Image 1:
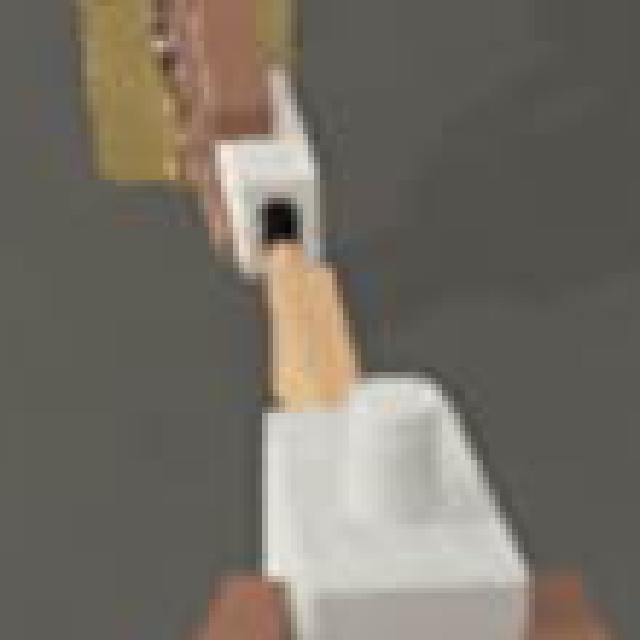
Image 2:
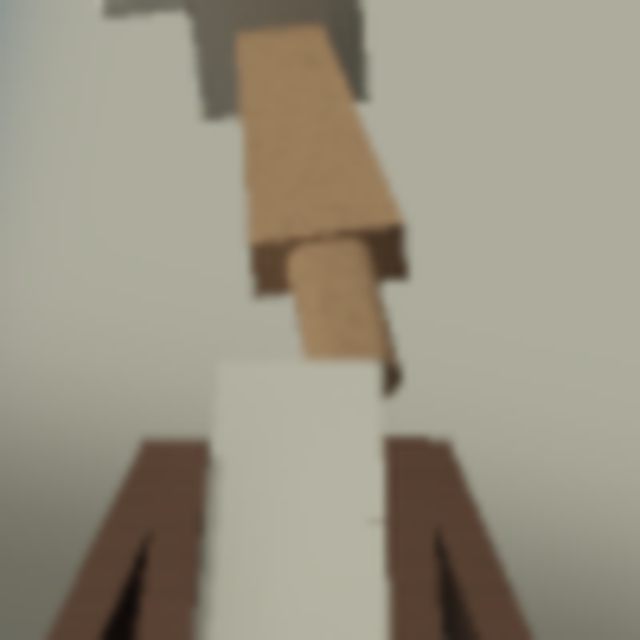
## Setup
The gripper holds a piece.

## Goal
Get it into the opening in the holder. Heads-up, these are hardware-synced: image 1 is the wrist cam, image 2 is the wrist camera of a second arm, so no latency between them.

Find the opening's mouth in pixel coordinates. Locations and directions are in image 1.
x=280, y=226
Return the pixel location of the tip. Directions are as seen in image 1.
x=285, y=272
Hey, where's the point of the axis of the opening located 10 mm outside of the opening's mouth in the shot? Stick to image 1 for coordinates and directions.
x=290, y=267
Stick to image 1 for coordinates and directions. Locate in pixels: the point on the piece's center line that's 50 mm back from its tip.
x=346, y=467
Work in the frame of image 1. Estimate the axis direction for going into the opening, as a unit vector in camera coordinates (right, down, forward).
[-0.20, -0.48, 0.85]
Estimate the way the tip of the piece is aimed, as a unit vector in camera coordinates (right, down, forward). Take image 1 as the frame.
[-0.20, -0.37, 0.91]
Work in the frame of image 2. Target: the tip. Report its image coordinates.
x=357, y=383
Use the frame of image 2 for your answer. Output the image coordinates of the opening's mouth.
x=300, y=410
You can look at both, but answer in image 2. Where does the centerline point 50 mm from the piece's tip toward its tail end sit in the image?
x=287, y=74
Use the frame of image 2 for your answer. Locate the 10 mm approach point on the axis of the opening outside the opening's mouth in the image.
x=302, y=332
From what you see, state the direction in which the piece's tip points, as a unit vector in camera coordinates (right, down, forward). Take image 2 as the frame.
[0.14, 0.49, -0.86]
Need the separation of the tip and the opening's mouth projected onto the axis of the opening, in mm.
3 mm
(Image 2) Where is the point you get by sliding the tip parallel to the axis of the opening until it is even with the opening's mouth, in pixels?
x=357, y=410
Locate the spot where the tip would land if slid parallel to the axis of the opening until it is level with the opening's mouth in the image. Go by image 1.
x=282, y=259
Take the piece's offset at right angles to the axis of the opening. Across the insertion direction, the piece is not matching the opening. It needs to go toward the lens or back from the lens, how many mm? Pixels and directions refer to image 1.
Toward the lens, 4 mm.
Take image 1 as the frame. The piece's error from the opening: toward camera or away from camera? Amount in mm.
Away from camera, 4 mm.
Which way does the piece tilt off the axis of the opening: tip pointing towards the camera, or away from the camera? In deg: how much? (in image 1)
away, 6.9 deg
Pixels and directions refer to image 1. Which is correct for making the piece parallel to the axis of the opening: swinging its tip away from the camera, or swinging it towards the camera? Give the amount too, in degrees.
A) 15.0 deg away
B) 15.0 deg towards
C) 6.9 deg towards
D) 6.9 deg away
C
